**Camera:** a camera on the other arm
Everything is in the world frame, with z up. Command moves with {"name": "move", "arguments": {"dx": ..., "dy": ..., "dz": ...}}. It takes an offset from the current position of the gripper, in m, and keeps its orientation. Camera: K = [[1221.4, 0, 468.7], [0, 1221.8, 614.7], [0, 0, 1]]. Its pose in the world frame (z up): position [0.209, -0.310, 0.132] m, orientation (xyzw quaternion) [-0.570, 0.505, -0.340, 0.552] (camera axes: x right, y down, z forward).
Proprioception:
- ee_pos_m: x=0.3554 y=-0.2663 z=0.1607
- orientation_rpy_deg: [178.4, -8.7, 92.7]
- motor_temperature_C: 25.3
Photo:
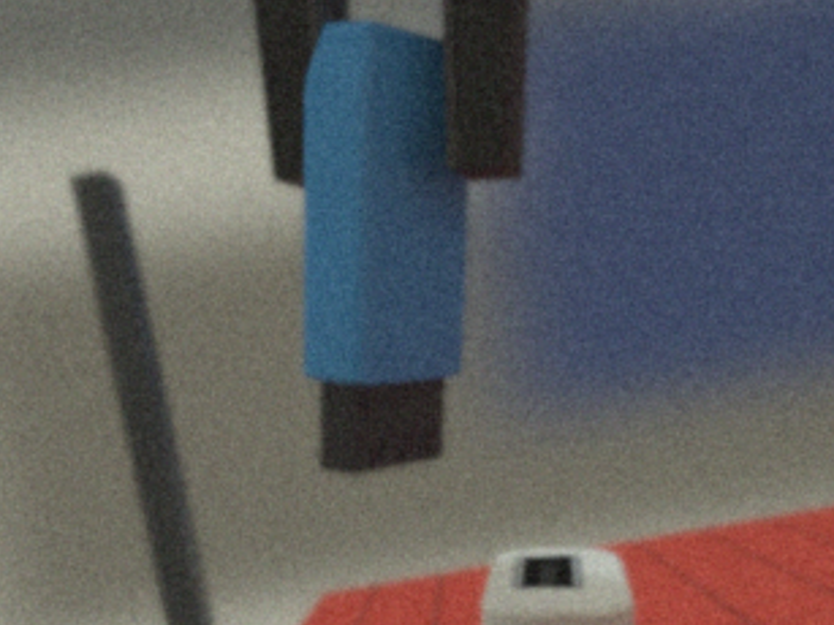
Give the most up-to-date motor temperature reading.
25.3 C
